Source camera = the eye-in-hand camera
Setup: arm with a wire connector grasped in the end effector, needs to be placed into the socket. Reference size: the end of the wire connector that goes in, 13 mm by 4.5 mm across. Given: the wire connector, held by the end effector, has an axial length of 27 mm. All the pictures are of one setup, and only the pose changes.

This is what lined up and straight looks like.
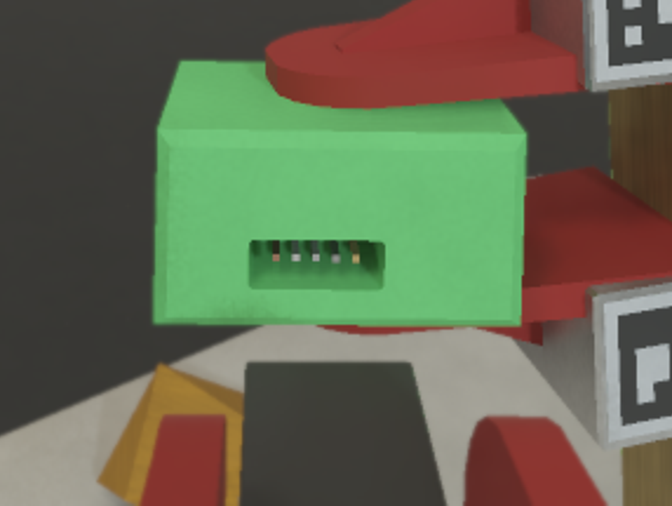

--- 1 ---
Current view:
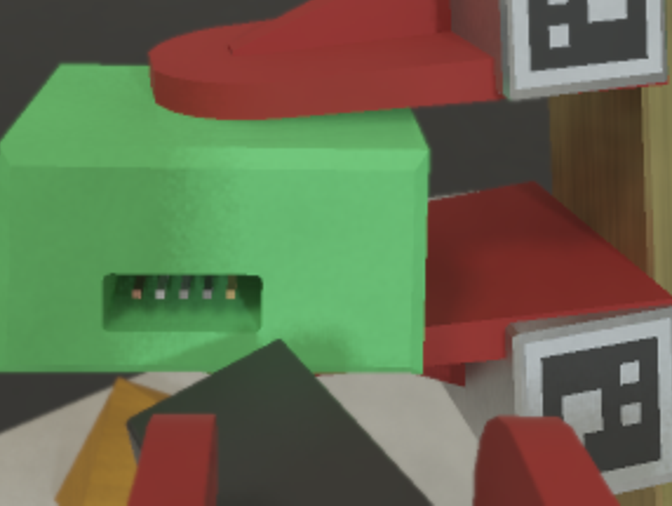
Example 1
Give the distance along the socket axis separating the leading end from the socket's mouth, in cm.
0.9 cm

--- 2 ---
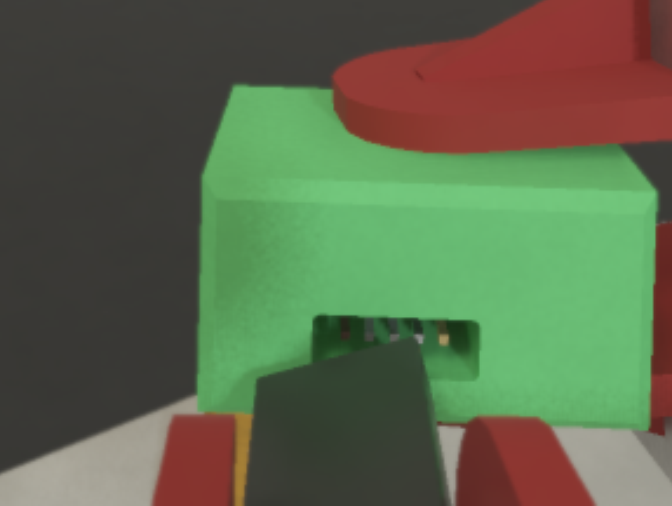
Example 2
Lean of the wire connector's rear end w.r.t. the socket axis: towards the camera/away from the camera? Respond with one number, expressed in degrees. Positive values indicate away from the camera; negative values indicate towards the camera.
2
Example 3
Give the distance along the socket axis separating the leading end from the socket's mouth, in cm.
0.2 cm

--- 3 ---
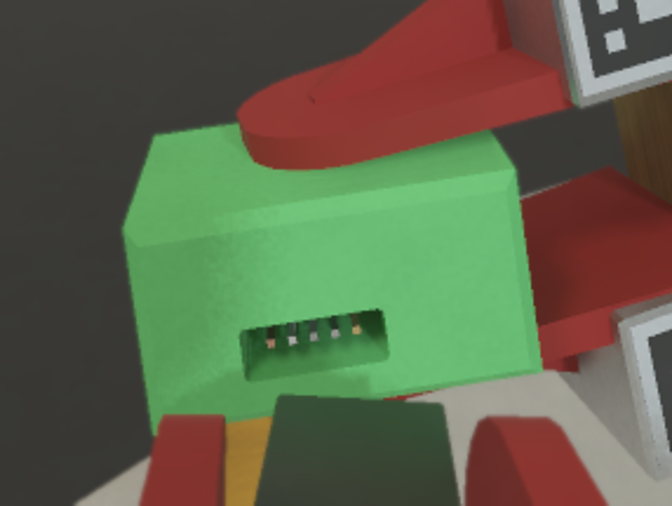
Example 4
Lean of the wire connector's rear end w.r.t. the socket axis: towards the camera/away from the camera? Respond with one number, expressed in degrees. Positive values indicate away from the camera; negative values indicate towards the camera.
-10
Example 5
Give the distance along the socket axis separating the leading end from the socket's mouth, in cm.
1.5 cm

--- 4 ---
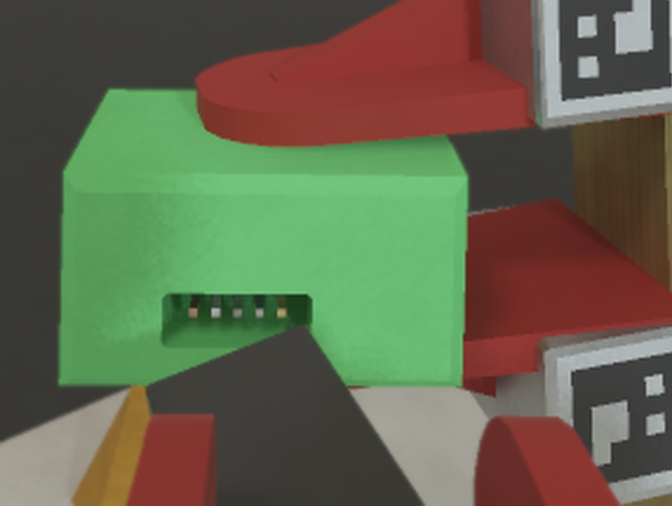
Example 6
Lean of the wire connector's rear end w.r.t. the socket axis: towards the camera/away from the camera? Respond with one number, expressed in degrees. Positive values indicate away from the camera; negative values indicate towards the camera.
4
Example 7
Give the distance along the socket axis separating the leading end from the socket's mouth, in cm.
1.3 cm

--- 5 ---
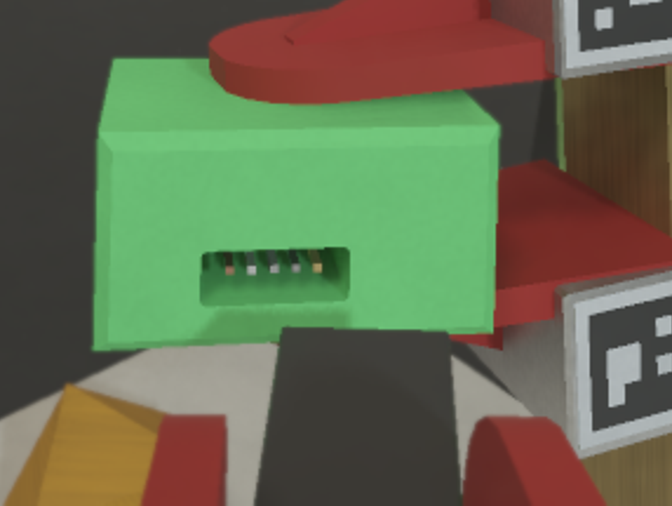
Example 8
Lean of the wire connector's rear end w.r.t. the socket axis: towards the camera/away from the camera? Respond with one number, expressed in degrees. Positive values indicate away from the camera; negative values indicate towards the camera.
6
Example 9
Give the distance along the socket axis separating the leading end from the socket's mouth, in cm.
1.3 cm

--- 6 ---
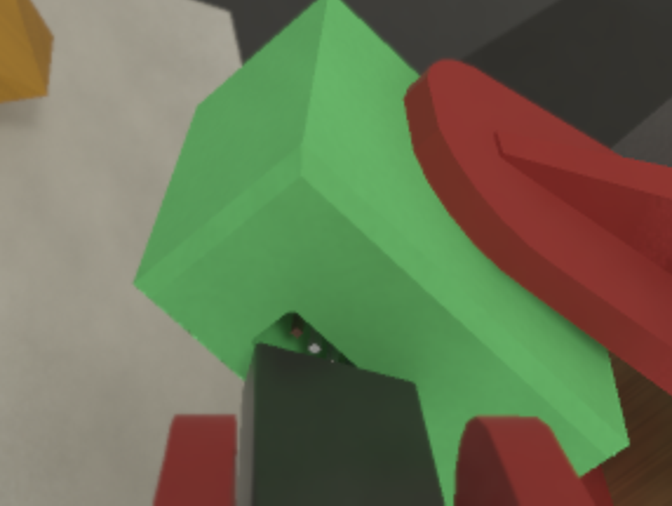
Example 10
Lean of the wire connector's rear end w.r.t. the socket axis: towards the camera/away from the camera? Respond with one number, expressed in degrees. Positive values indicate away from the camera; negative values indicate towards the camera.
-16
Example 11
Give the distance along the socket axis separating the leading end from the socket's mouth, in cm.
0.1 cm

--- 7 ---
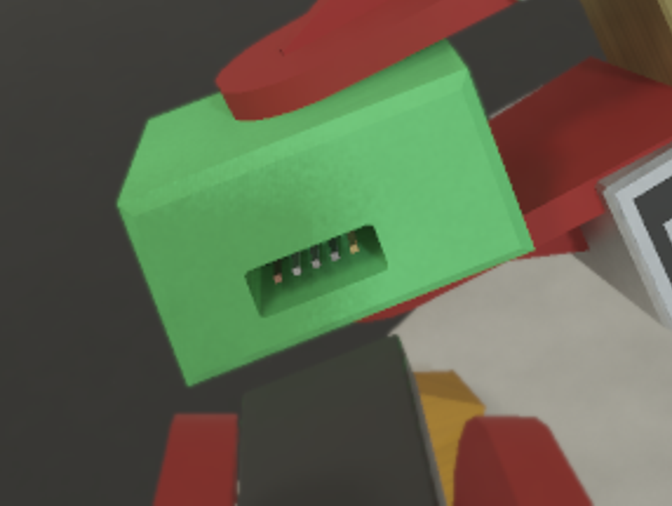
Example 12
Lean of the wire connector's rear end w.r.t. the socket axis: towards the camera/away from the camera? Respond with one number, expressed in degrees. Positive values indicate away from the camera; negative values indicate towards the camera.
0
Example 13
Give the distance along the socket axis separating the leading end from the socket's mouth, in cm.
2.0 cm
